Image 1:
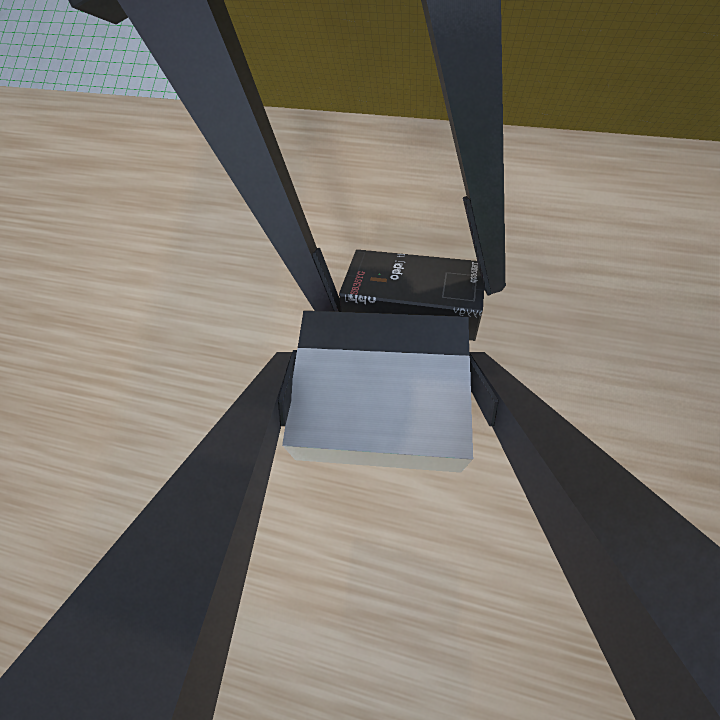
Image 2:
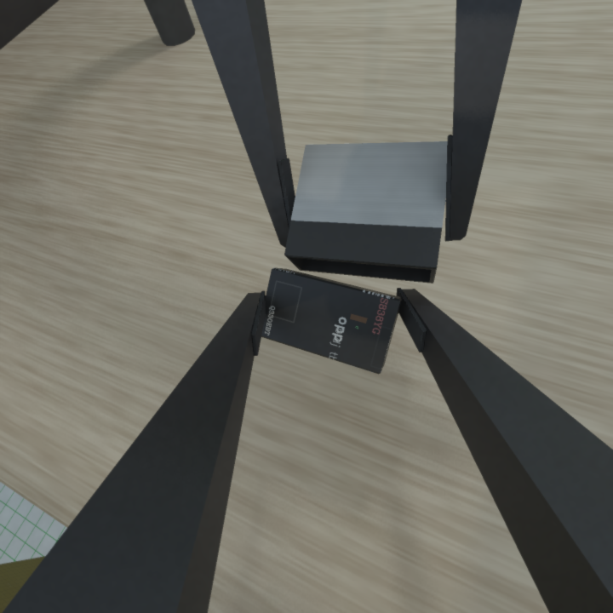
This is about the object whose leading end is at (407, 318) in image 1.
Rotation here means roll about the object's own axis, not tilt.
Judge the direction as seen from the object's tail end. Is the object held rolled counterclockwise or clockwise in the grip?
counterclockwise
